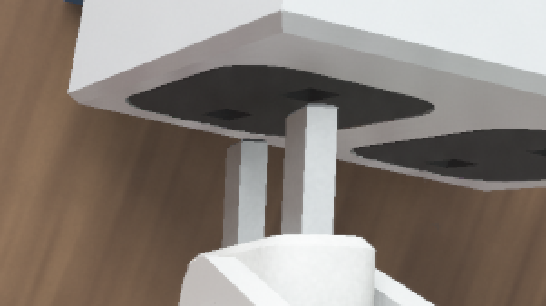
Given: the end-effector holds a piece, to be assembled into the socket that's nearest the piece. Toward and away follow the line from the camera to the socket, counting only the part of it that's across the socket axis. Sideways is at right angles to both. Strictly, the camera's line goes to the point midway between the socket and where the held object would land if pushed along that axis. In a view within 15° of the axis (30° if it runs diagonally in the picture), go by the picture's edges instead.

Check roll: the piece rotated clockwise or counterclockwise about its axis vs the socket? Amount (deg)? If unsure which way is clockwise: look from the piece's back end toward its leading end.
Counterclockwise, 12°

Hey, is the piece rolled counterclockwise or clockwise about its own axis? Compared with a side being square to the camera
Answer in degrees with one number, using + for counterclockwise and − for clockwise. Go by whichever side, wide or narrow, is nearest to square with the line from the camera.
-22

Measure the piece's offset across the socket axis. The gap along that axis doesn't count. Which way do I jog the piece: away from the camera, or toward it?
away

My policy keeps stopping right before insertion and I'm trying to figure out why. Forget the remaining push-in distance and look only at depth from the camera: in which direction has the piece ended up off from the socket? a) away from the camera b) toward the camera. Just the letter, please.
b

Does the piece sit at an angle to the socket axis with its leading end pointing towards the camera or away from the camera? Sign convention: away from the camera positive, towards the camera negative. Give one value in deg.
+1
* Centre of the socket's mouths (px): [265, 105]
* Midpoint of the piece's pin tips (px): [276, 127]
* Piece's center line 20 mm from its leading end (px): [270, 264]
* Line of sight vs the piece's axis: 77°

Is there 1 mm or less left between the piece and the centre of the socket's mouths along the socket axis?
No
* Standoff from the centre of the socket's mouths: 0.0063 m
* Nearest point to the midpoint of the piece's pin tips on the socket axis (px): [258, 144]
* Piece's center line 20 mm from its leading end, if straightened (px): [251, 263]
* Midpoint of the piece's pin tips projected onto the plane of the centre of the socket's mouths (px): [284, 83]
